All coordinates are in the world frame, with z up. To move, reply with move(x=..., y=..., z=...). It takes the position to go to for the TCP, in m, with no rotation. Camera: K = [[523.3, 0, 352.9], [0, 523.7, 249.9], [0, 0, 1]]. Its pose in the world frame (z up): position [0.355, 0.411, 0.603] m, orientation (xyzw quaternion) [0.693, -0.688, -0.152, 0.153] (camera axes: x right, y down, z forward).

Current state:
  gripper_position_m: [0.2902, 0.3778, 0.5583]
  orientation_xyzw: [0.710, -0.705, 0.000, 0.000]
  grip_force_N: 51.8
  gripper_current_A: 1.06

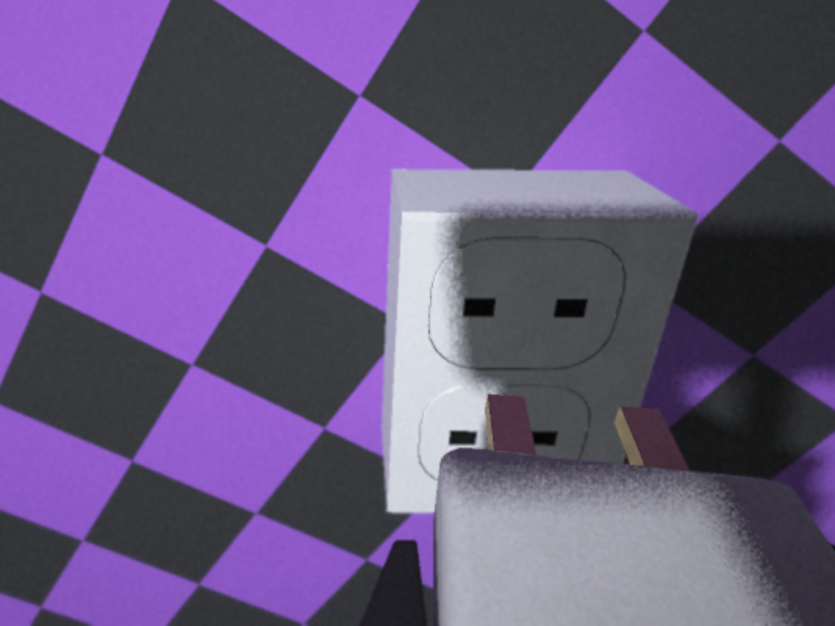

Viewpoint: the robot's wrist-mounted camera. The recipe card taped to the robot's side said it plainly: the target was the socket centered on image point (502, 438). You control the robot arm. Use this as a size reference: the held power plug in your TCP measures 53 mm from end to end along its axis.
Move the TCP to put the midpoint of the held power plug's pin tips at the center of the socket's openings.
move(x=0.2462, y=0.3740, z=0.5209)
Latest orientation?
[0.710, -0.705, 0.000, 0.000]
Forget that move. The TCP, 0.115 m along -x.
move(x=0.1752, y=0.3778, z=0.5583)
